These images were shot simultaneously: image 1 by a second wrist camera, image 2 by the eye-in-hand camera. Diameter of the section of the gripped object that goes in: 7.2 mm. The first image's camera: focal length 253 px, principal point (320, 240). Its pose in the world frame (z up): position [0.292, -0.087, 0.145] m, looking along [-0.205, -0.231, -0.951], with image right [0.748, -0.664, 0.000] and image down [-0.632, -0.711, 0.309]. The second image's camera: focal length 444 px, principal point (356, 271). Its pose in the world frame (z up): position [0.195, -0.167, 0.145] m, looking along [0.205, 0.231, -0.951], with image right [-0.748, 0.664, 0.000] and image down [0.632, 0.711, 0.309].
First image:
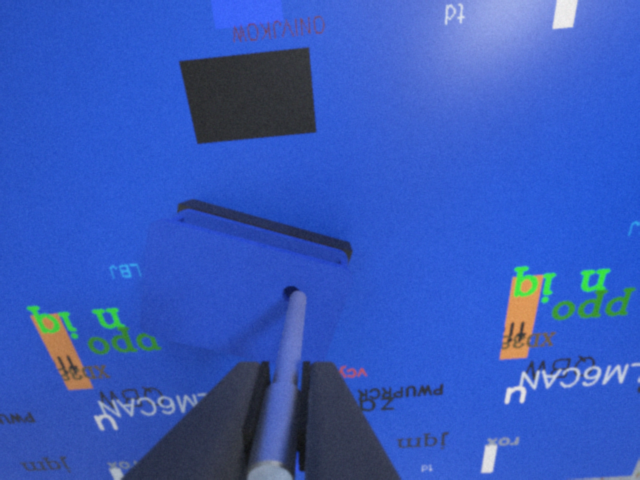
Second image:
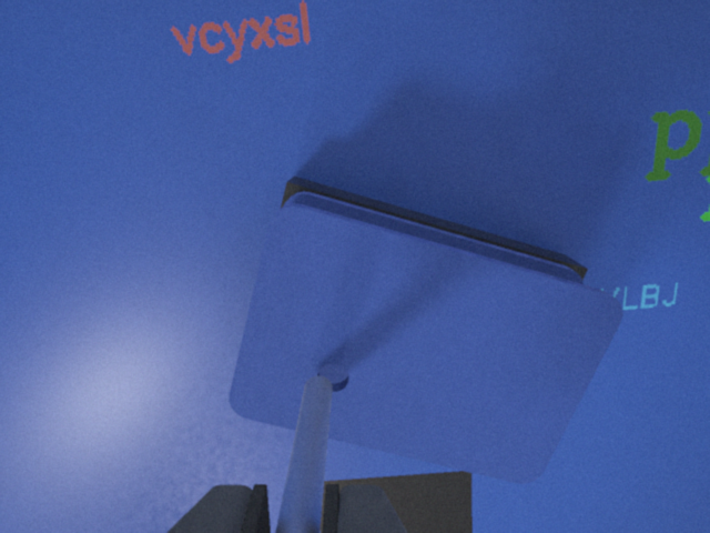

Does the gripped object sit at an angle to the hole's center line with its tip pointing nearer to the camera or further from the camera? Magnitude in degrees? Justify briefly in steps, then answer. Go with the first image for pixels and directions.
If it were straight, the gripped object would be seen about 31° from end-on
It's seen about 31° from end-on
Its tail end leans 31 - 31 = 0°
So: 0 degrees
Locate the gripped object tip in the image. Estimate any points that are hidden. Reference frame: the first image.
(298, 298)
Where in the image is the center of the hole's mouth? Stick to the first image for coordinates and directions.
(291, 294)
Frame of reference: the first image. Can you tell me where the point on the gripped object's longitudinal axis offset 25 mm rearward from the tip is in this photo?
(292, 335)
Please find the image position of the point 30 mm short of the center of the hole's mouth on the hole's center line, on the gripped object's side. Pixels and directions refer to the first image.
(282, 338)
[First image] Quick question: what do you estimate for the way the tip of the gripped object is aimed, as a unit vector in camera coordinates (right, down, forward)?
[0.00, -0.31, 0.95]
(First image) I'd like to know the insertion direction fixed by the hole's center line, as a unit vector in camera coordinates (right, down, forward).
[0.00, -0.31, 0.95]
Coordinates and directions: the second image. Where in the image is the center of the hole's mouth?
(333, 378)
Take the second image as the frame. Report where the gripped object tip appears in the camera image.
(318, 388)
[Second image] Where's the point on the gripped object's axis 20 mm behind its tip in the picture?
(311, 440)
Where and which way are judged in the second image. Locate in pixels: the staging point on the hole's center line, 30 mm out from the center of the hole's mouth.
(325, 458)
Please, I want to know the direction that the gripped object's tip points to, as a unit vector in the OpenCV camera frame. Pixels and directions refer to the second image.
[0.00, -0.31, 0.95]
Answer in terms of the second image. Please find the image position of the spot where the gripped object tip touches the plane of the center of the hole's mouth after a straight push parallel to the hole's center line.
(319, 379)
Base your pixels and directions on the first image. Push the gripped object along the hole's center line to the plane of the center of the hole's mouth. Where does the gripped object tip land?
(298, 293)
